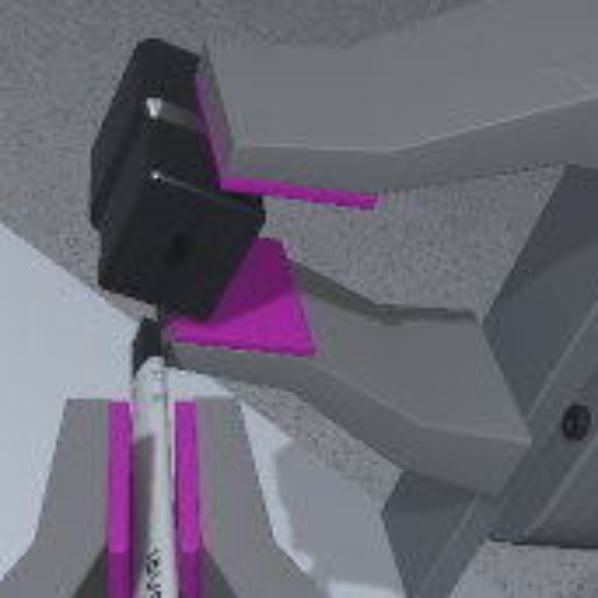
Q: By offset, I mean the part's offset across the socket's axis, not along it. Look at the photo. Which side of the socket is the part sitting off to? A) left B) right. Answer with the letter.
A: A

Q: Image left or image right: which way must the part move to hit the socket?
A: Image right

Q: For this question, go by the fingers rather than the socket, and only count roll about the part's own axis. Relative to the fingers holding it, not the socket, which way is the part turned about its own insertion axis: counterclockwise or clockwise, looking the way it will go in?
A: Clockwise

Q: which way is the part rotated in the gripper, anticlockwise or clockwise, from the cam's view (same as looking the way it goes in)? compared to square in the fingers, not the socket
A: clockwise

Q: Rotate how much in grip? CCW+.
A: +21°

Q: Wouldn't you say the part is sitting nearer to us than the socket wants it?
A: No

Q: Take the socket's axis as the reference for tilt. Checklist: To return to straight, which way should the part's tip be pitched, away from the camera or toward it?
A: The tip should be pitched 11° toward the camera.

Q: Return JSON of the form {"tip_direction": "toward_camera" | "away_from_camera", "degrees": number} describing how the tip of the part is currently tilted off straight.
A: {"tip_direction": "away_from_camera", "degrees": 11}

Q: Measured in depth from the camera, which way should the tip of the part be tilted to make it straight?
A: Toward the camera
